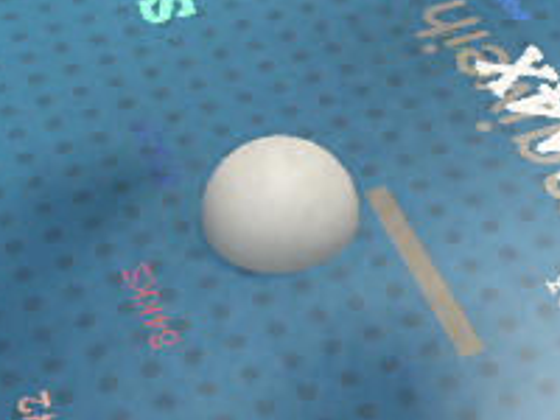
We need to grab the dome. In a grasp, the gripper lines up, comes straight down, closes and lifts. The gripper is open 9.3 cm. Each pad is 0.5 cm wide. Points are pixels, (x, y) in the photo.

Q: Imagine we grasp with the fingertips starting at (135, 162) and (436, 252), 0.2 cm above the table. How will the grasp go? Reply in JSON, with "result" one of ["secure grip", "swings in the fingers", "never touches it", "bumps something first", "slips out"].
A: {"result": "secure grip"}
